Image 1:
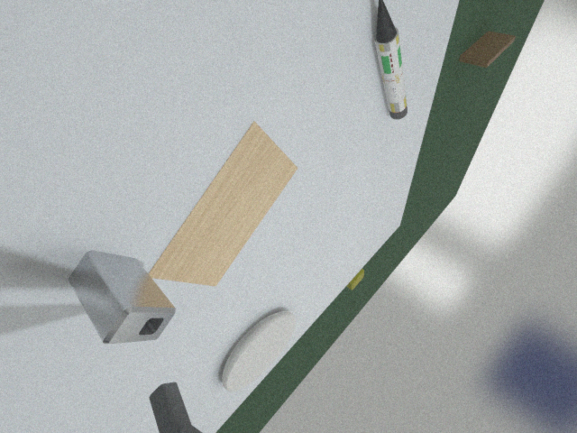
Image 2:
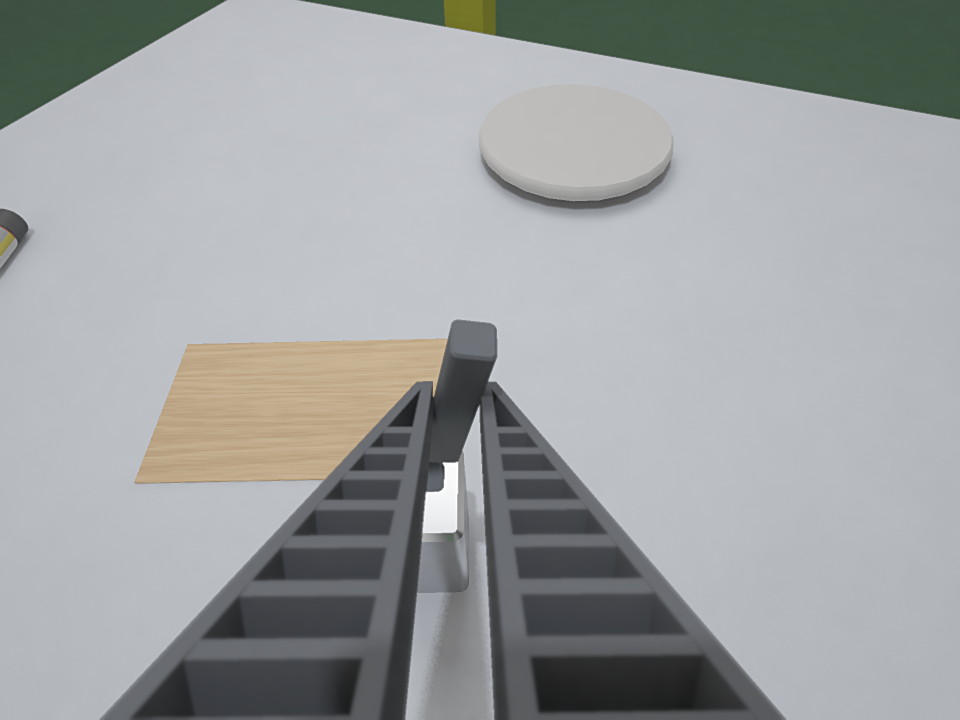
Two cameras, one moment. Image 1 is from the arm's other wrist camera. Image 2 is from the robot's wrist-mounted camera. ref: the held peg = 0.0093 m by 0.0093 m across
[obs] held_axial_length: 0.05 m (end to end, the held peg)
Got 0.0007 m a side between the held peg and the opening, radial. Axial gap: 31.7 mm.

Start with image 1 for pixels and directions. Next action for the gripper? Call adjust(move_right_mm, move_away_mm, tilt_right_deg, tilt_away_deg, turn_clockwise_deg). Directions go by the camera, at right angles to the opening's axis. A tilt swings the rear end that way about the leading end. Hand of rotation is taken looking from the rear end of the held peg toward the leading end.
adjust(10.2, 2.2, 12, -3, 0)
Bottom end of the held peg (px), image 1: [162, 388]
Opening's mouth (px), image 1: [151, 326]
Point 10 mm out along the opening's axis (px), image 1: [161, 340]
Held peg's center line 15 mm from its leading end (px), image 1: [174, 423]
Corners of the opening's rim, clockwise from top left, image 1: [149, 317], [165, 317], [154, 334], [137, 335]
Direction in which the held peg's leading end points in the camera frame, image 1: [-0.54, -0.63, 0.56]
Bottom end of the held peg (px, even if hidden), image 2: [441, 447]
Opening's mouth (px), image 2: [427, 476]
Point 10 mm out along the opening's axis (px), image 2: [425, 461]
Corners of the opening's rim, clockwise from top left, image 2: [411, 462], [445, 461], [444, 492], [410, 492]
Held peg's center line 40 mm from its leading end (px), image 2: [466, 365]
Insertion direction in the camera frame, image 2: [0.02, 0.62, 0.78]
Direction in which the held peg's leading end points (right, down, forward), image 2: [-0.18, 0.55, 0.82]
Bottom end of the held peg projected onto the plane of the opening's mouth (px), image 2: [448, 500]
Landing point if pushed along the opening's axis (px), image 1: [130, 338]

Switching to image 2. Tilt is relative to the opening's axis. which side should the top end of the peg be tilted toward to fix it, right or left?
left

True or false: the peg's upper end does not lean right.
false
